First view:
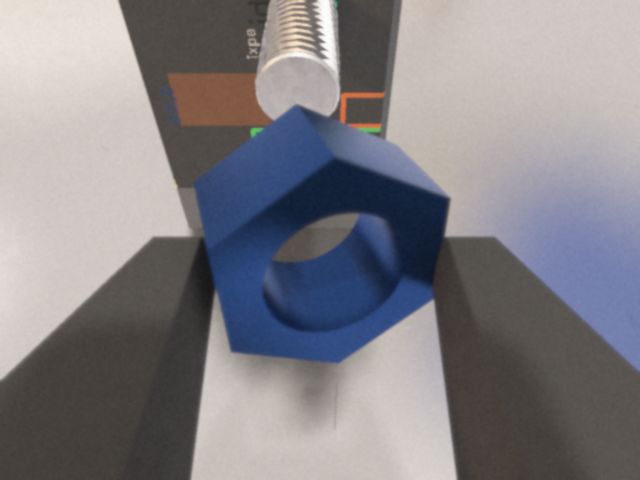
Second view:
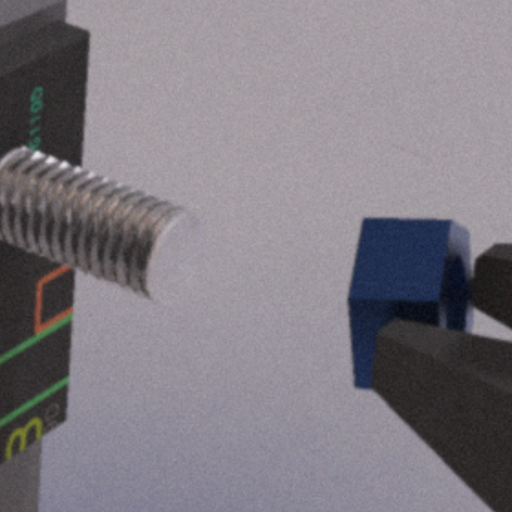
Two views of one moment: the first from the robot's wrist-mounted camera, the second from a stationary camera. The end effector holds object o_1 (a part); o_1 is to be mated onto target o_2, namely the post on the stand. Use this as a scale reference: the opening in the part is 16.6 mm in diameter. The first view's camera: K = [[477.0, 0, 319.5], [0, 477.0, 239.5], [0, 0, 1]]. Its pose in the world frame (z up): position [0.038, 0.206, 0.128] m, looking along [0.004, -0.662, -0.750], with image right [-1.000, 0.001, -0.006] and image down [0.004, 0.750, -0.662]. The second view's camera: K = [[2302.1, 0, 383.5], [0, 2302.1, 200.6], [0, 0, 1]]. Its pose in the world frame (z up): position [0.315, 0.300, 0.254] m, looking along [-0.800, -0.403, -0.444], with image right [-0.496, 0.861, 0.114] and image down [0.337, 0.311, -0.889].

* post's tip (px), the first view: (297, 93)
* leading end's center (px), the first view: (302, 211)
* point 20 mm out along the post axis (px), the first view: (292, 164)
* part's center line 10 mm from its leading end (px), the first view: (326, 258)
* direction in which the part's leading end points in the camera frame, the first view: [-0.30, -0.57, 0.76]
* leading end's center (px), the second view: (369, 306)
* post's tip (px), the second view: (178, 258)
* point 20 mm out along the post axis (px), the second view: (285, 300)
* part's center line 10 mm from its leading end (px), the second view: (433, 308)
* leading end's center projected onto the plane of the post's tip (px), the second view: (187, 236)
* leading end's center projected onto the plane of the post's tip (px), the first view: (308, 77)

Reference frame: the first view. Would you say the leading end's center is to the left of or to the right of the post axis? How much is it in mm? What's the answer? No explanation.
right, 1.8 mm

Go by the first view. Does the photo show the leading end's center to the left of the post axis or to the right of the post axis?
right

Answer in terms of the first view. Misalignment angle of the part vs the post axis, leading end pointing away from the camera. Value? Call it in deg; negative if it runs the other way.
12.8

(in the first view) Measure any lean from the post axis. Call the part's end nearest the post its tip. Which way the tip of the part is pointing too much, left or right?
It points too much to the left.

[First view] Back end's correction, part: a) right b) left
b

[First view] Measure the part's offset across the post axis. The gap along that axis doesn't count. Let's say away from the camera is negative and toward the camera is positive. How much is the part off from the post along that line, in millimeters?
+3.4 mm

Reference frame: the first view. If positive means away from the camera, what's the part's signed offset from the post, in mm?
-3.4 mm

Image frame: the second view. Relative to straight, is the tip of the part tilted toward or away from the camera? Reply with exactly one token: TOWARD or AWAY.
TOWARD

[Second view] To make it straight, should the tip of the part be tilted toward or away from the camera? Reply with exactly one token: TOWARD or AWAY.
AWAY

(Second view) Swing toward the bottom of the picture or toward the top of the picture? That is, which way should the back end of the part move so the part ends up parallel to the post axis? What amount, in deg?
down, 18.9 degrees

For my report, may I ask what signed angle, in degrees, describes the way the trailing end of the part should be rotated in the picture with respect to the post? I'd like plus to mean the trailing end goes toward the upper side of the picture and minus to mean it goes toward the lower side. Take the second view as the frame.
-18.9°
